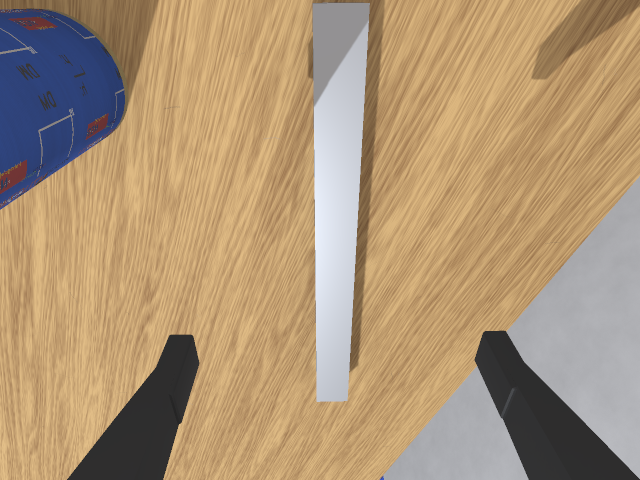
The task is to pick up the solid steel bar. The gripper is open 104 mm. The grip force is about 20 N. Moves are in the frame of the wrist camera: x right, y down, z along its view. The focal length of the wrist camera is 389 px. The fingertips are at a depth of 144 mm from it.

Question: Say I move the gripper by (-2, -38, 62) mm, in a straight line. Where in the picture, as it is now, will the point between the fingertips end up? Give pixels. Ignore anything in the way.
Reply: (329, 242)

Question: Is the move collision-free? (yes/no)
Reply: yes

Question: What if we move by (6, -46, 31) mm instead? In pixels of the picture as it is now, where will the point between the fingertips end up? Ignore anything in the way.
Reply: (348, 226)

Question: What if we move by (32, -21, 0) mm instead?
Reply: (426, 290)

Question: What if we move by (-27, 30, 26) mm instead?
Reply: (274, 399)

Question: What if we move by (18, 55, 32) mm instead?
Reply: (374, 448)

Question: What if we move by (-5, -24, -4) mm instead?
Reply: (325, 284)

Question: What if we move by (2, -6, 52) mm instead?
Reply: (337, 306)

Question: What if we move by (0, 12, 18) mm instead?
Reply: (336, 364)

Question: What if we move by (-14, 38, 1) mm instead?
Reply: (299, 447)
